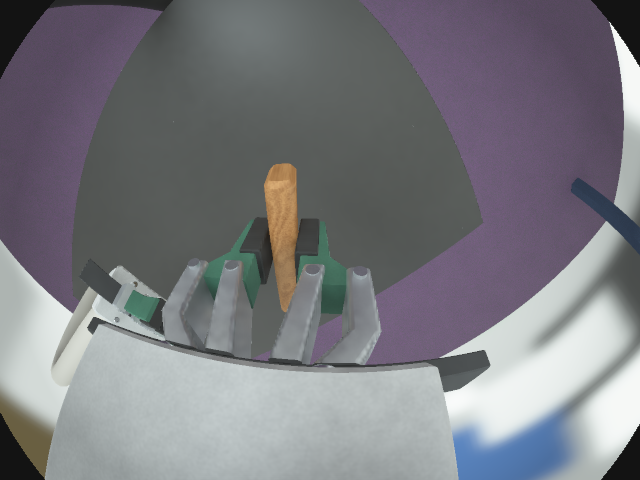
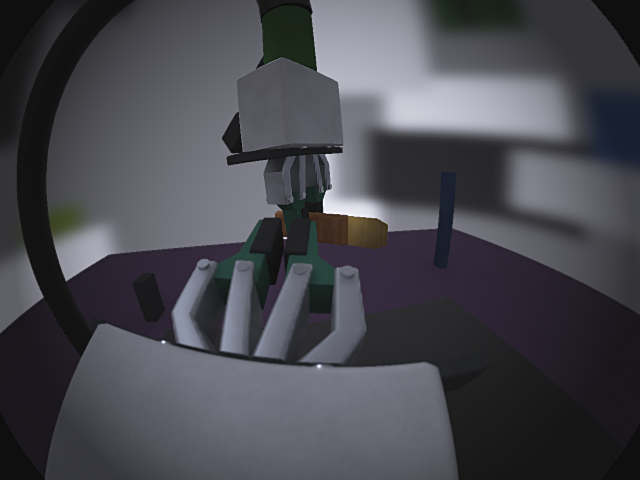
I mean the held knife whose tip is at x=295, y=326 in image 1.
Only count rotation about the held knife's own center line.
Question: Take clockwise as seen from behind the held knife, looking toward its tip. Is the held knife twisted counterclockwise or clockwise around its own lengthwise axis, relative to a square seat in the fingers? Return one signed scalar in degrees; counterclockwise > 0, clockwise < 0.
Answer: 6.4
